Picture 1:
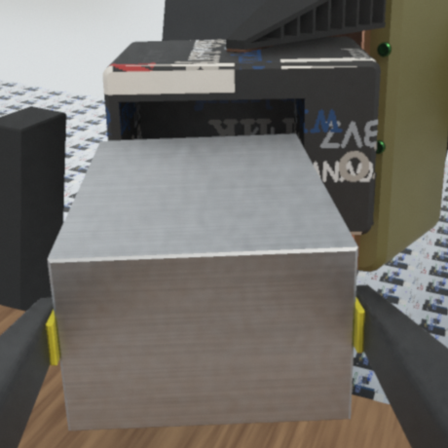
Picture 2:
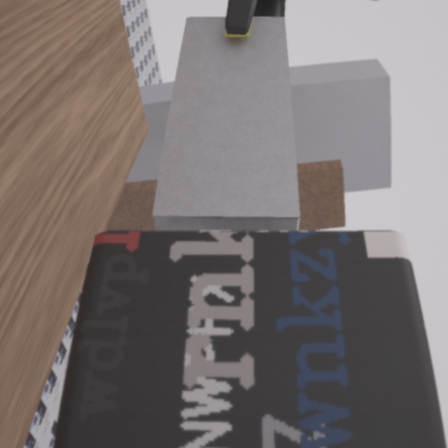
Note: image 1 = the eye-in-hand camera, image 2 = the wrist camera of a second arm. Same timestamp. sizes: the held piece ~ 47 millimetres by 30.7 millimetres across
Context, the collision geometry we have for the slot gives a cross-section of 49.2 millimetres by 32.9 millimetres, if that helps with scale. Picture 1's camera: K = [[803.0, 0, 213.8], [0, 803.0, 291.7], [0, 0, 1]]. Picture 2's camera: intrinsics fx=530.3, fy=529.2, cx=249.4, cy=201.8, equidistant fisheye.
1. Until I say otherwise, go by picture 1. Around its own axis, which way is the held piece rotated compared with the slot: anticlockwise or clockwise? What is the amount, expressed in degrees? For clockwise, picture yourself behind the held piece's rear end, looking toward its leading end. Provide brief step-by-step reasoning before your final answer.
Across its leading end, its midline runs from [107, 202] to [293, 194]
Matched to the slot, that would run from [107, 201] to [293, 195]
So it's rolled about 0°
Answer: 0 degrees

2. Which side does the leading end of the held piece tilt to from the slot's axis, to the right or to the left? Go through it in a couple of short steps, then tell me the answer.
Leading end at [200, 198]
50 mm back along its center line: [203, 275]
If it were straight, that would be at [188, 276]
The difference has a component of 14.7 px to the right
At about 5.22 px/mm, that's 14.7 / 5.22 = 2.8 mm
Its rear end leans asin(2.8 / 50) = 3° that way, so its leading end points to the left
Answer: Left

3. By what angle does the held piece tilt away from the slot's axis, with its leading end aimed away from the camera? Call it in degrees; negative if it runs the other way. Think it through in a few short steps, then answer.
Leading end at [200, 198]
50 mm back along its center line: [203, 275]
If it were straight, that would be at [188, 276]
The difference has a component of 3.8 px nearer to the camera
At about 4.8 px/mm, that's 3.8 / 4.8 = 0.8 mm
Its rear end leans asin(0.8 / 50) = 1° that way, so its leading end points further from the camera
Answer: 1

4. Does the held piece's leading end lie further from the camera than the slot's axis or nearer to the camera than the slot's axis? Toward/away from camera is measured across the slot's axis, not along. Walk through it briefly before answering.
Picture 1: leading end at [200, 198], slot at [212, 161]
Picture 2: leading end at [228, 276], slot at [242, 355]
Let g be the gap along the axis, d the offset away from picture 1's camera, and s the offset to the right in picture 1
s ≈ -1.8 mm
In picture 1 it looks 9.5 mm out along the axis: 0.26 g + 0.97 d + 0.02 s = 9.5
In picture 2 it looks 19.1 mm out along the axis: 0.9 g - 0.08 d + 0.42 s = 19.1
Solving: g = 22.4 mm, d = 3.8 mm
Answer: Further

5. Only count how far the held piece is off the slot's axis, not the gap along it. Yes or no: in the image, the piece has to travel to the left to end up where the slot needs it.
No

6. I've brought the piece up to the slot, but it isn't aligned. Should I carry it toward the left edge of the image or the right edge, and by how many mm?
The right edge, 1.8 mm

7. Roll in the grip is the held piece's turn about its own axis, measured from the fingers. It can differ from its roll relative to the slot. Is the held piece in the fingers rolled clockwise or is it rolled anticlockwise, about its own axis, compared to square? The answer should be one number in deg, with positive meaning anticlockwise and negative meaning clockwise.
0

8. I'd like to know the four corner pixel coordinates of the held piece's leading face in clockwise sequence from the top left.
[102, 142], [293, 135], [292, 250], [112, 257]

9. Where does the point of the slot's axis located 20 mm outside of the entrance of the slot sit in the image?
[210, 181]

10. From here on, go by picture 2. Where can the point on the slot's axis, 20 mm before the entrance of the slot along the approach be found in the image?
[243, 279]

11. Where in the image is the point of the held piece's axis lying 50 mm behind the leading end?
[234, 132]

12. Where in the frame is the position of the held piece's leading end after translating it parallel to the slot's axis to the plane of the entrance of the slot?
[226, 360]

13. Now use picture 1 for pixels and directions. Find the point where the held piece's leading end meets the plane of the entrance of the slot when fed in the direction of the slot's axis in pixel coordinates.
[204, 173]

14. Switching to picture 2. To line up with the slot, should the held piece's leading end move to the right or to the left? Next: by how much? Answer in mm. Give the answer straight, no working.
Right, 3.4 mm

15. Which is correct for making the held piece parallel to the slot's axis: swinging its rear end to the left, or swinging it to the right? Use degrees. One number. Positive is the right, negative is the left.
0
